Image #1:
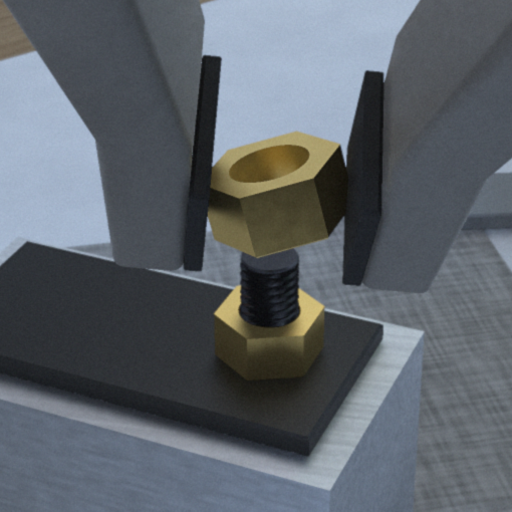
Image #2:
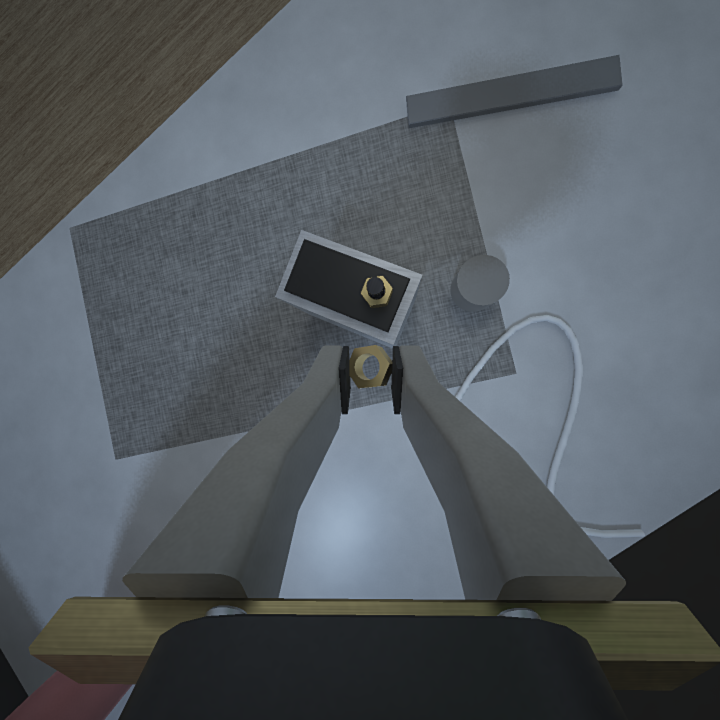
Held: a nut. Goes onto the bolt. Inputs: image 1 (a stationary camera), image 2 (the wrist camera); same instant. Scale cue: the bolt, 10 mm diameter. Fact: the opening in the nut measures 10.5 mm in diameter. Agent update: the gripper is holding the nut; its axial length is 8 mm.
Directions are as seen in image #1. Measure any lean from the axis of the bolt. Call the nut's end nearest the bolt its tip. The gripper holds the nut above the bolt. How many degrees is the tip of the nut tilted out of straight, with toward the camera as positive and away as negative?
+4°
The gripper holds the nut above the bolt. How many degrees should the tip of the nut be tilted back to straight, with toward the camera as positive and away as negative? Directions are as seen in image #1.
-4°
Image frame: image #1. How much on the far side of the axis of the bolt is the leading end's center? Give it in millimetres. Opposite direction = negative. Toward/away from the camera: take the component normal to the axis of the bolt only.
-43.4
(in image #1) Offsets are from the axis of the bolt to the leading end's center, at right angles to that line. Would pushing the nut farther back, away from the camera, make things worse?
No
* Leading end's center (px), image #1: (285, 222)
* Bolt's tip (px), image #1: (269, 255)
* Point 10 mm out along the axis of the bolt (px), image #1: (269, 201)
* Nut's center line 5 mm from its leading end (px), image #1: (275, 188)
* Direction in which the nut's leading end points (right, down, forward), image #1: [0.24, 0.88, 0.41]
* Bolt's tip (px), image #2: (374, 285)
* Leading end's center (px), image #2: (374, 367)
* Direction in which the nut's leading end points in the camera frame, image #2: [0.35, 0.08, 0.93]
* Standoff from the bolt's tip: 31.5 mm
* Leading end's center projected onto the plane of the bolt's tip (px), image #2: (379, 366)
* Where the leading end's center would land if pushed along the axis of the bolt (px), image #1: (283, 420)
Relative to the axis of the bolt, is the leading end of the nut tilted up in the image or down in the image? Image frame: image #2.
Down
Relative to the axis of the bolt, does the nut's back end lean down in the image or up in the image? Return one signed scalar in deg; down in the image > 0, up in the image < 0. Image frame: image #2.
-4
